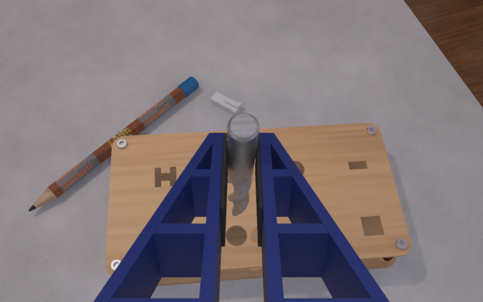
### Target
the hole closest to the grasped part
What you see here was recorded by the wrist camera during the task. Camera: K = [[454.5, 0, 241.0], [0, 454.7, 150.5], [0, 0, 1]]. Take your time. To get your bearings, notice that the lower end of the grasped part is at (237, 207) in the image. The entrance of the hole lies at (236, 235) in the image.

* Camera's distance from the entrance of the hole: 22.8 cm
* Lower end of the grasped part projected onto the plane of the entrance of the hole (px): (236, 220)

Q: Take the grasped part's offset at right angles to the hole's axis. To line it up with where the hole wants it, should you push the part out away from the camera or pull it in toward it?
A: Pull in

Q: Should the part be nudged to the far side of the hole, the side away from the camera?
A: No
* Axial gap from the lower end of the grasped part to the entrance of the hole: 18.3 mm
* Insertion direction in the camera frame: [-0.04, 0.48, 0.87]
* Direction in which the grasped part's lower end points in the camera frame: [-0.03, 0.39, 0.92]

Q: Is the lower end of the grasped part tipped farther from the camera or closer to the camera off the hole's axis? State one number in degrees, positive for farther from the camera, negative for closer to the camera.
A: 6

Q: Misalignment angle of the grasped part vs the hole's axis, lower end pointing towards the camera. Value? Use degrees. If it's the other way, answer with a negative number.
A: -6
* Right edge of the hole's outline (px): (246, 236)
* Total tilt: 6°
